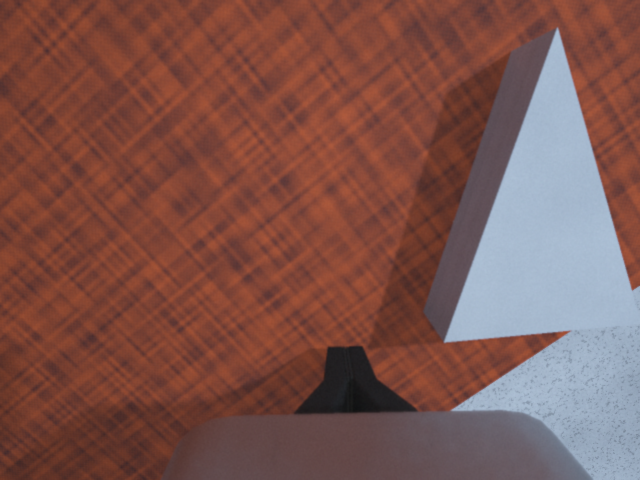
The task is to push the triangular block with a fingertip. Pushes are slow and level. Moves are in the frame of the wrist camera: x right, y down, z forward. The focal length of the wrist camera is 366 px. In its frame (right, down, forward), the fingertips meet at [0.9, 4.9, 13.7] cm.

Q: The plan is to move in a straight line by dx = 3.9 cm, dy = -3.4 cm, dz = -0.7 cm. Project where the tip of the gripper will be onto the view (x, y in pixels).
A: [456, 282]

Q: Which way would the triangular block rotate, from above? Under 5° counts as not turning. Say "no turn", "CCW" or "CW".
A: CCW

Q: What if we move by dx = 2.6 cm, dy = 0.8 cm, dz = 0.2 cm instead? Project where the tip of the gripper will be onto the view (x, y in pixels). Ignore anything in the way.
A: [414, 390]
